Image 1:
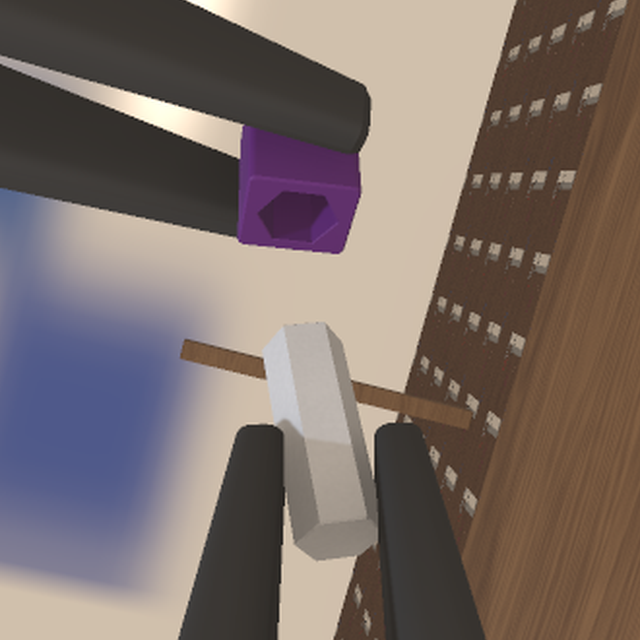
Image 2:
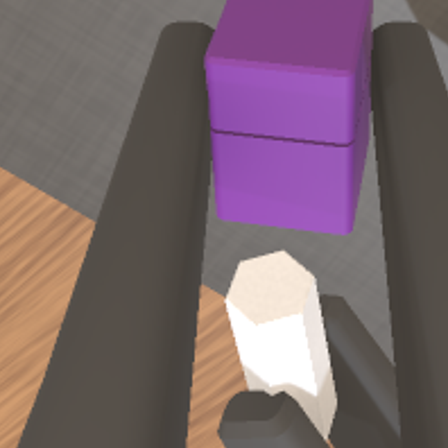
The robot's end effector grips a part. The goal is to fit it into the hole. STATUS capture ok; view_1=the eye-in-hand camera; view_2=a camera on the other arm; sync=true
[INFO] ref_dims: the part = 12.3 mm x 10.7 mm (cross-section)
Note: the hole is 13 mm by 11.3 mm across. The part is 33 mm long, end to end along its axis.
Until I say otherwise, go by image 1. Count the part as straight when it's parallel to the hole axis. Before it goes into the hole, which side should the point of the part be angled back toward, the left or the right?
It should be angled back toward the right.
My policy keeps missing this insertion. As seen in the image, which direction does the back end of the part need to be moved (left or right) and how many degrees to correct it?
Left, 8 degrees
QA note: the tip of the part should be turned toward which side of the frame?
Right
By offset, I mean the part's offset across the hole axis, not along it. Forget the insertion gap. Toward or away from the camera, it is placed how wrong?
Too far away from the camera
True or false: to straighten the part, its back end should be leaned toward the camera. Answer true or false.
false
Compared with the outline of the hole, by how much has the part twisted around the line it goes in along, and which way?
Anticlockwise, 7°.
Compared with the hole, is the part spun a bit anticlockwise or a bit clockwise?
anticlockwise
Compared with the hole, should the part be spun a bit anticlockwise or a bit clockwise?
clockwise
